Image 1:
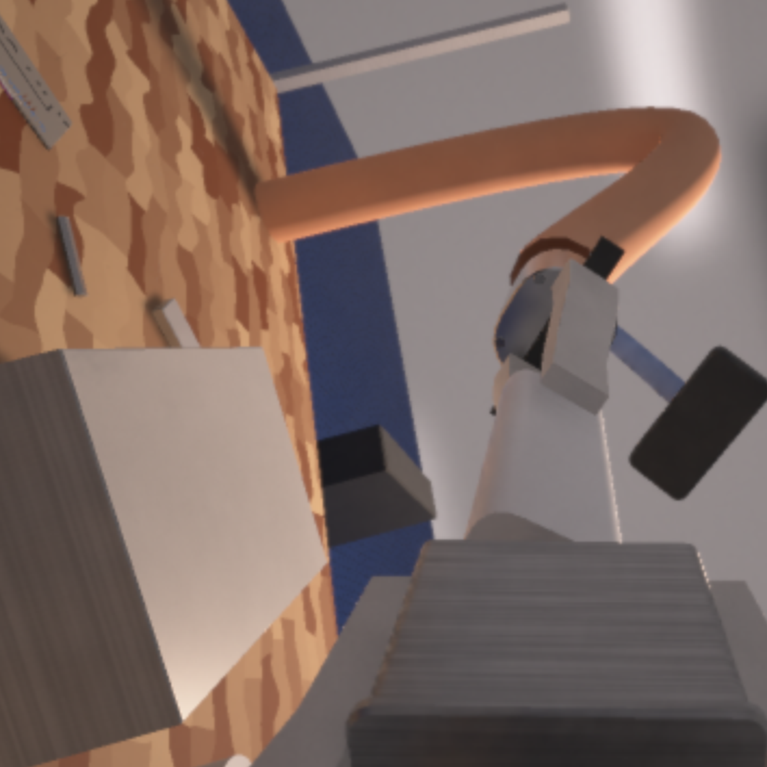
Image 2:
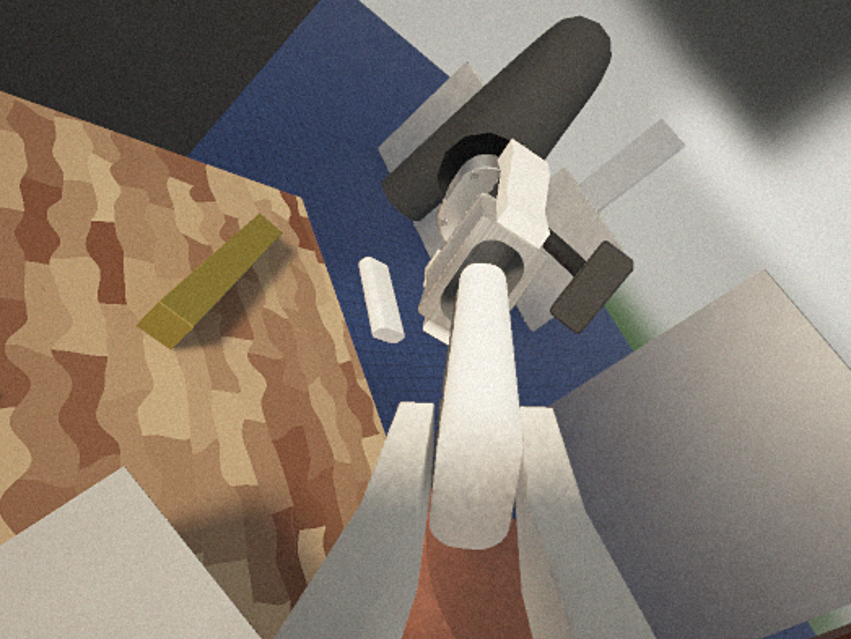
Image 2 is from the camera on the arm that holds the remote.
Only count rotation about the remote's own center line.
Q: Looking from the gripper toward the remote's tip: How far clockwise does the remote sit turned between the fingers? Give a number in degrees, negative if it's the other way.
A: 4

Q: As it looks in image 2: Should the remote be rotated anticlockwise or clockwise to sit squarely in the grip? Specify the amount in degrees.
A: 4° anticlockwise
